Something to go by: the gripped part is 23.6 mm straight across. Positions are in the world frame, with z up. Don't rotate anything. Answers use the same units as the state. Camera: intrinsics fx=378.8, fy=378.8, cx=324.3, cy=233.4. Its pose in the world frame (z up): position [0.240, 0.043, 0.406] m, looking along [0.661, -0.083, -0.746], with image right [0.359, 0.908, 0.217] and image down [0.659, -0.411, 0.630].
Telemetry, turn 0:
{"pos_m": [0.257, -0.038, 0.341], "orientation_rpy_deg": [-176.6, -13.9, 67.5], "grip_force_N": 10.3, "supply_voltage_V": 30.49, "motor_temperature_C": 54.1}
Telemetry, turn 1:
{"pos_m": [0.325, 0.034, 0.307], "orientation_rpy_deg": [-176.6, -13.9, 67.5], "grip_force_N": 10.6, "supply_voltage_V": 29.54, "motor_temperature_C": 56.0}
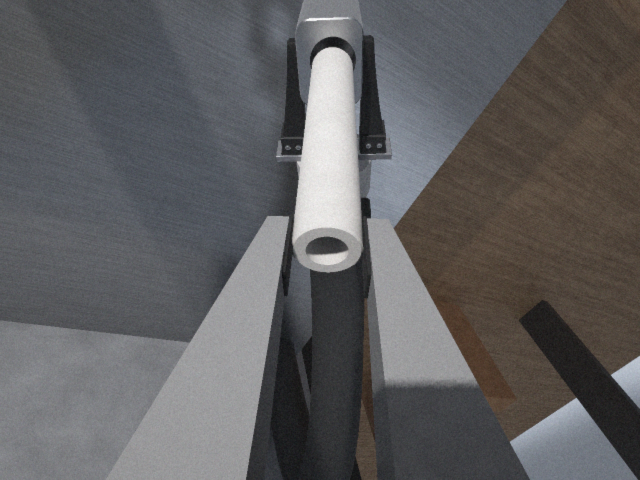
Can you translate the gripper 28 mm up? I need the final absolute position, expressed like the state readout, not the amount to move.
[0.325, 0.034, 0.335]

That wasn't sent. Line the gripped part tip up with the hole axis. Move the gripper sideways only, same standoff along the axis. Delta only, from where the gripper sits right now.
[-0.003, 0.001, 0.000]
